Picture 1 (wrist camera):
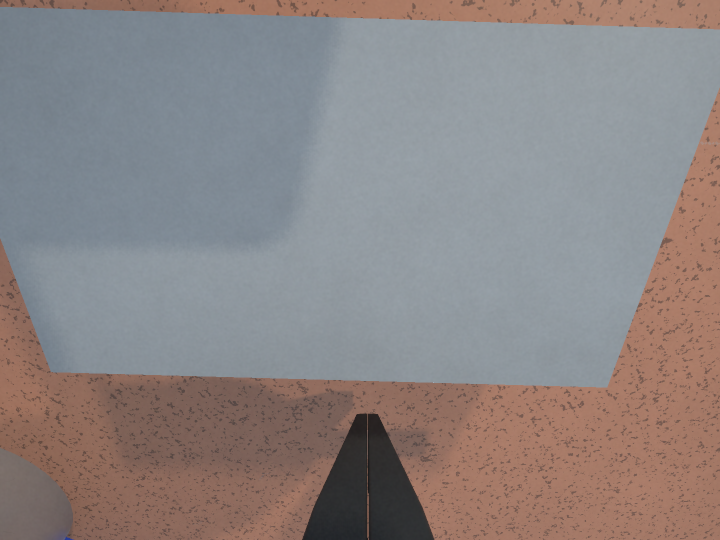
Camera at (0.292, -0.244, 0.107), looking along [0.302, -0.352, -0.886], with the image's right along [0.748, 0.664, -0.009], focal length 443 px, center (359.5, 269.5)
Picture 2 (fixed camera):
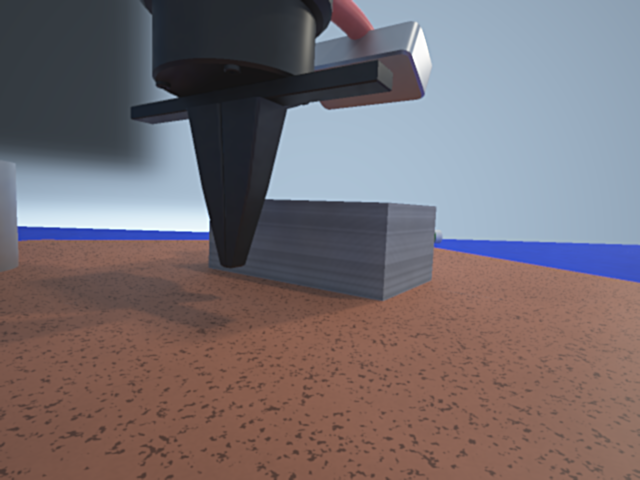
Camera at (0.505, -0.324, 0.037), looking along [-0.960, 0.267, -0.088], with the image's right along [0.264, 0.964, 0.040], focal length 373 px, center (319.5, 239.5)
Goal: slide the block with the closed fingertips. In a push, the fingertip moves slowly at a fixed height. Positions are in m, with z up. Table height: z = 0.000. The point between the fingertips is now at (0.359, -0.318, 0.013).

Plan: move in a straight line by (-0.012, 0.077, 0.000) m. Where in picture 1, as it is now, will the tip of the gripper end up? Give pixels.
(558, 208)

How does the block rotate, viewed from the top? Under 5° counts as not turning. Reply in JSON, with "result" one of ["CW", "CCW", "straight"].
{"result": "CCW"}
